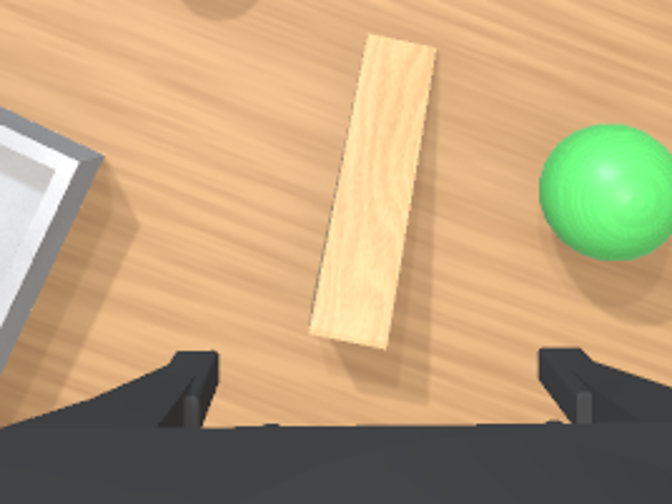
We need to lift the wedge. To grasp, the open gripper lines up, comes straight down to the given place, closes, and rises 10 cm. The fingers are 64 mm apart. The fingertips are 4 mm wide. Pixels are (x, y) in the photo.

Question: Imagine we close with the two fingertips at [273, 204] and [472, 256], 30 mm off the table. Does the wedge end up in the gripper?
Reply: No
